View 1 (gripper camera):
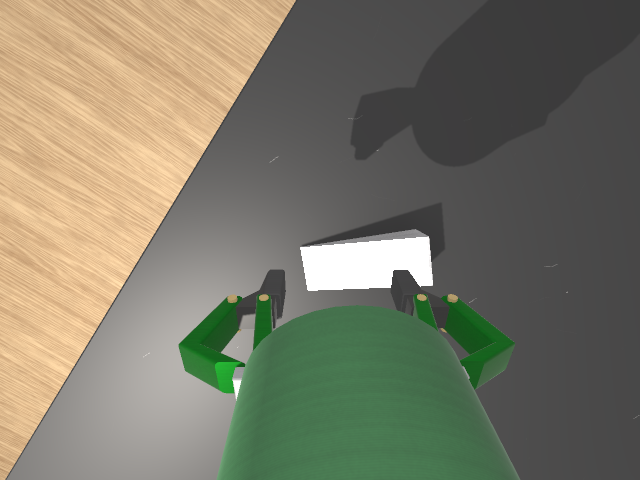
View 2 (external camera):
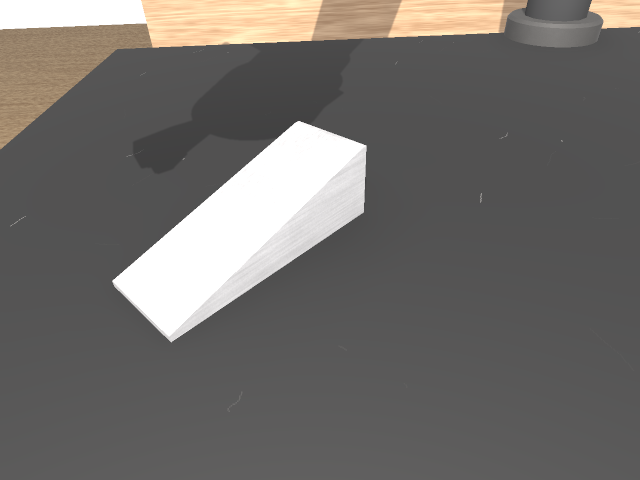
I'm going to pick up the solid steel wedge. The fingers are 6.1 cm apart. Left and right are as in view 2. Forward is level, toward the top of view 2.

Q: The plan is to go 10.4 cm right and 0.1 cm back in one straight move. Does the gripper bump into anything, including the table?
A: No
